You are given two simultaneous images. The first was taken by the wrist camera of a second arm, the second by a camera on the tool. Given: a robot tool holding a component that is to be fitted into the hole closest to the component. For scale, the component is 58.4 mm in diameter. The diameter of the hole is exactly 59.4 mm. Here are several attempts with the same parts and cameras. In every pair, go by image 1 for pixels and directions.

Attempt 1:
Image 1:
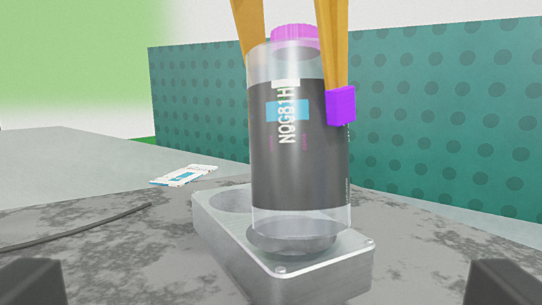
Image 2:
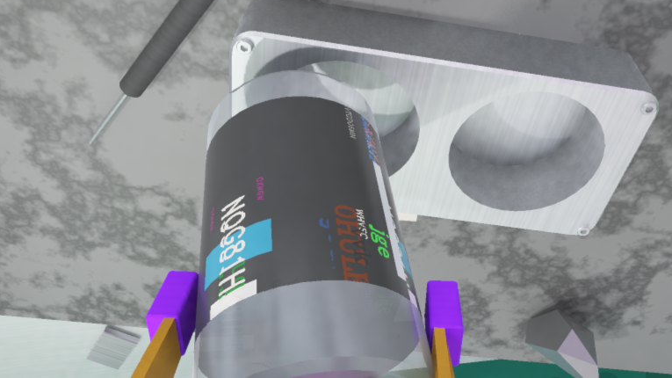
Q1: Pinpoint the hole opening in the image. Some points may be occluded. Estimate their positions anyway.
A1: [291, 232]

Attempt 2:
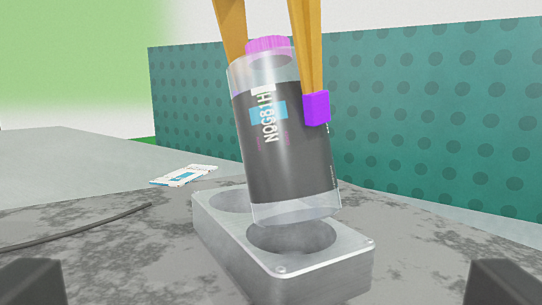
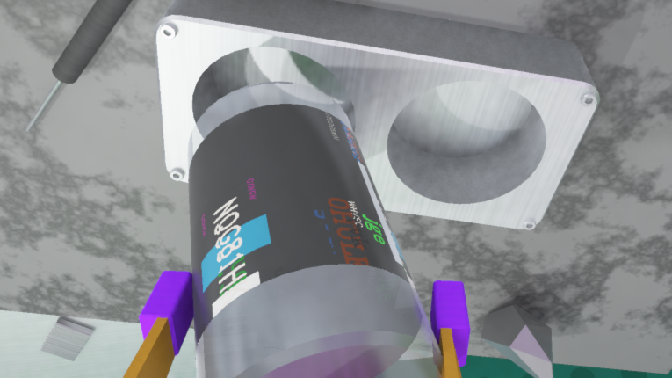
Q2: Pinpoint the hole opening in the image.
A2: [291, 232]
